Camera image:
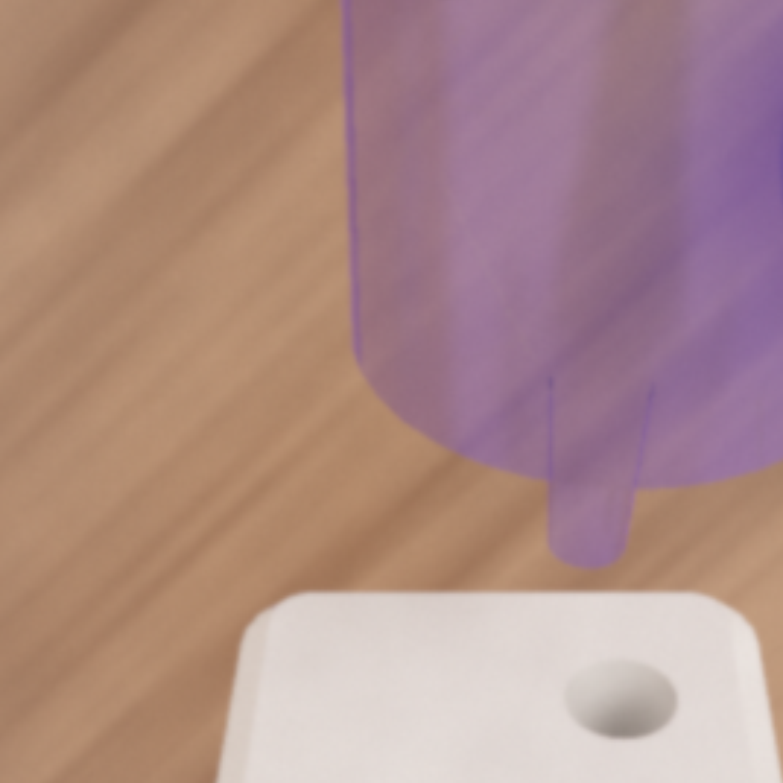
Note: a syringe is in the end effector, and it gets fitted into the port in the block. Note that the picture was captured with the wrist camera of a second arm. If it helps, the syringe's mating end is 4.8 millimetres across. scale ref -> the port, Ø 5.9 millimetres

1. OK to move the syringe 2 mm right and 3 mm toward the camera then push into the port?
No. Tilt the syringe's tail end 2 degrees left, pivoting on its tip. Then make that move, and slide it straight in.
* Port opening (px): x=621, y=698
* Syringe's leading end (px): x=586, y=542
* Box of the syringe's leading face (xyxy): [548, 518, 625, 568]
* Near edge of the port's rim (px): x=619, y=739
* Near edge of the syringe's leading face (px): x=584, y=568
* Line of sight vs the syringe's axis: 50 degrees
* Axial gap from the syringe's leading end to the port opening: 8 mm
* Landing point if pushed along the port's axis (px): x=581, y=660
